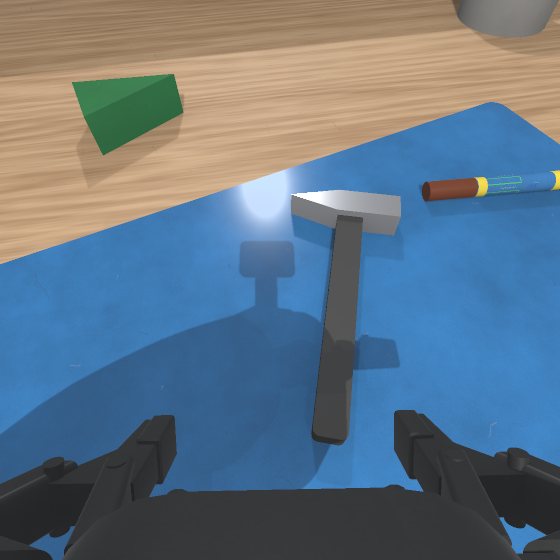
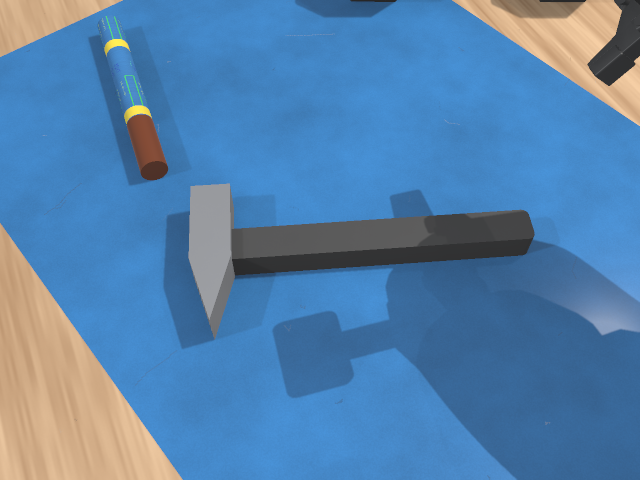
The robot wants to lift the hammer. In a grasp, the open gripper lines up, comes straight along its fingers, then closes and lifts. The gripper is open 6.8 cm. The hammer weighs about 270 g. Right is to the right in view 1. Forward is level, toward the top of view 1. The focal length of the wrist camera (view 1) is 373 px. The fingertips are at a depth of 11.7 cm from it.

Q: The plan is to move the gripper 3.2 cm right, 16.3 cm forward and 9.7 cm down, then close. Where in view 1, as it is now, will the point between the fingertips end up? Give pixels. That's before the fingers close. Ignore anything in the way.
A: [325, 234]

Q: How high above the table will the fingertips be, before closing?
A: 0.8 cm

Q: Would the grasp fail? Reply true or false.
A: false

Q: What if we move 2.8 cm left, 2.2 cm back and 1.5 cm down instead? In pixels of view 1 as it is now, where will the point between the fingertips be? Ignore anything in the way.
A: [196, 516]

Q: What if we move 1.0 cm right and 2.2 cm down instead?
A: [313, 445]

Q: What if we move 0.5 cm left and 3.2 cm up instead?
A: [263, 405]

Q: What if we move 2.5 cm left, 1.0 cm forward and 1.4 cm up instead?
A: [199, 387]

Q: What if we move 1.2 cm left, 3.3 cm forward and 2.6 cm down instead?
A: [256, 362]

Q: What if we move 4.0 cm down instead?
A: [285, 453]

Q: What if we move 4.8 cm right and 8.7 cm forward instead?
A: [392, 223]
